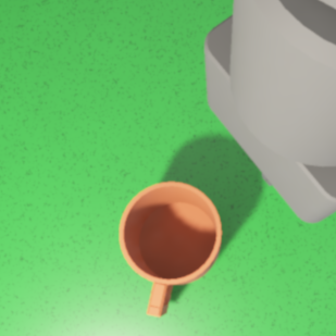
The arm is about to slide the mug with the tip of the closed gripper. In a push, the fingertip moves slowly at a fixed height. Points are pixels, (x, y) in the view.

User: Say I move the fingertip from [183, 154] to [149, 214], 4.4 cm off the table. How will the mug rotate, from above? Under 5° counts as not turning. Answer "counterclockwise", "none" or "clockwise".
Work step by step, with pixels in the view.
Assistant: In the view, it goes mostly down.
The center of mass is at [174, 243].
The push's line passes left of the center of mass.
Pushing down, left of the center of mass, turns it counterclockwise.
Answer: counterclockwise
